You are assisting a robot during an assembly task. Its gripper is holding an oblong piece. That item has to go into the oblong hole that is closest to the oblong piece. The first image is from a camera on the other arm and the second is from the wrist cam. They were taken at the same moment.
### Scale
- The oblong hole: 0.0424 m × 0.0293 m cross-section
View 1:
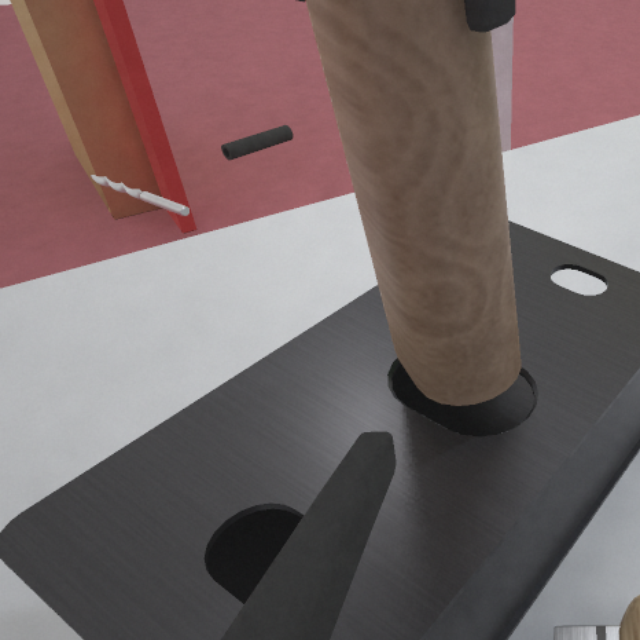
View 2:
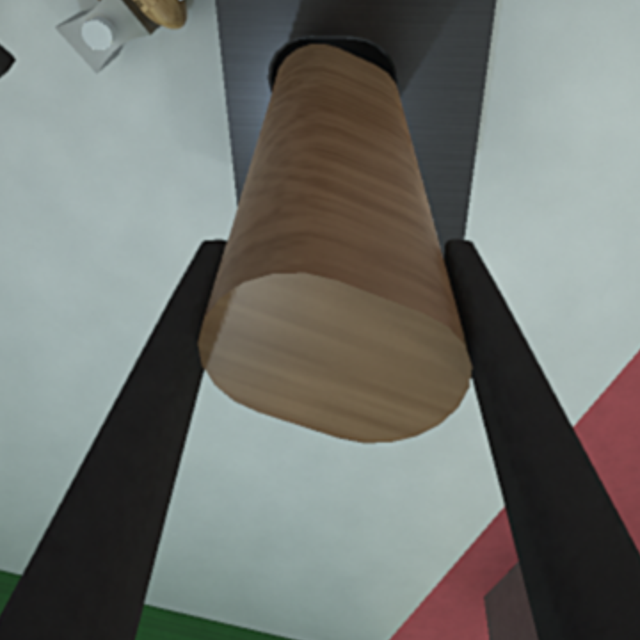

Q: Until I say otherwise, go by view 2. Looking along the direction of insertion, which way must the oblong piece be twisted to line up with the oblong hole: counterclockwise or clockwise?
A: counterclockwise
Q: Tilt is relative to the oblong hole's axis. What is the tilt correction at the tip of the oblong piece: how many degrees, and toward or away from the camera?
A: 4° toward the camera
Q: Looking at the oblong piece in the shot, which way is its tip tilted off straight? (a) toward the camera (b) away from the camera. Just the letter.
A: b
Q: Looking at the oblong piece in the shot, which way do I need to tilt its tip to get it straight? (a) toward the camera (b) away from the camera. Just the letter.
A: a
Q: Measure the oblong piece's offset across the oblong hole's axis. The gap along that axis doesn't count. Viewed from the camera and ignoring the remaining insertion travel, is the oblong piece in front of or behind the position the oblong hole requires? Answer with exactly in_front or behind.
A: behind
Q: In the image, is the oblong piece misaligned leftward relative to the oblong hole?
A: No
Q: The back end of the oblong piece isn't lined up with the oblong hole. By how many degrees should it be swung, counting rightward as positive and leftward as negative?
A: -3°
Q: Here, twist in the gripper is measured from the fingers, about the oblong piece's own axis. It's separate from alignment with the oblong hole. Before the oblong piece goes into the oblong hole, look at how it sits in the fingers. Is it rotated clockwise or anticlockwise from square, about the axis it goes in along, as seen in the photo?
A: It's rotated clockwise from square.
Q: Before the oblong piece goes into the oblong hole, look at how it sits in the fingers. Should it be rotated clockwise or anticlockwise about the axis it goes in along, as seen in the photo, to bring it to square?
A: It should be rotated anticlockwise.
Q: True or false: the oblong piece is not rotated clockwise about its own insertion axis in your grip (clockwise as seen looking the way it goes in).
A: False
